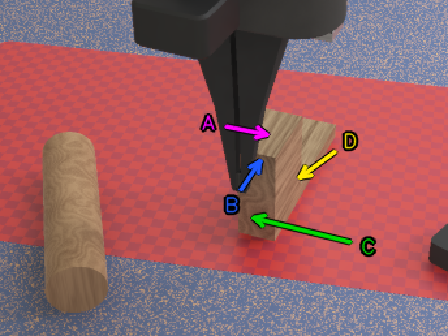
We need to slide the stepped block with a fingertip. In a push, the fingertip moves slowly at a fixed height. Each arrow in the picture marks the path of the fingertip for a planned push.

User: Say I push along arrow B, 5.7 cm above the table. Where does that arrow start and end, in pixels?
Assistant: From [241, 189] to [260, 161]

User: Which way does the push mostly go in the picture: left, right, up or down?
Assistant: up

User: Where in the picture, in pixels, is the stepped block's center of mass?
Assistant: [277, 170]

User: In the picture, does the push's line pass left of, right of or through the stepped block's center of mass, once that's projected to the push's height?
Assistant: Through it

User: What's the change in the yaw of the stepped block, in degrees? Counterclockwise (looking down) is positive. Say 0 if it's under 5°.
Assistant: 0
